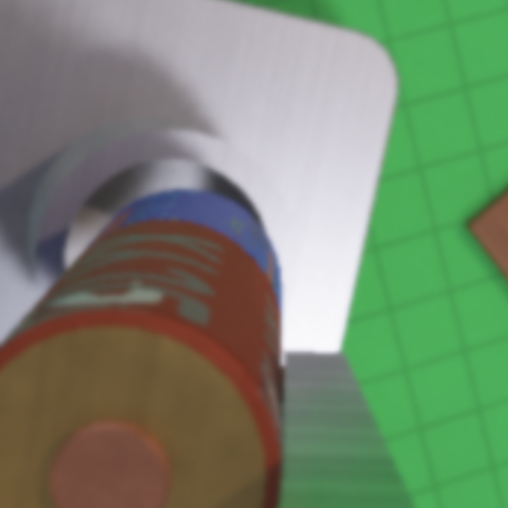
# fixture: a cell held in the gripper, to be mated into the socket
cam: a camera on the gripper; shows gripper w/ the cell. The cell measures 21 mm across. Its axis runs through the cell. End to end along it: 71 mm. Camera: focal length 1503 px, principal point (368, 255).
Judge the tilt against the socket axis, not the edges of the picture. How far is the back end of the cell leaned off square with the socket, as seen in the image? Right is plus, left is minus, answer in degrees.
-11°

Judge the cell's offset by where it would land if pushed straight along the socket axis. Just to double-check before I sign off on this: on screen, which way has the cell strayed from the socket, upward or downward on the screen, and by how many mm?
Downward, 0.9 mm

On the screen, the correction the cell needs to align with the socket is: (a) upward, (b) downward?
(a) upward

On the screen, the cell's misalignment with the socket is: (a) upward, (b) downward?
(b) downward
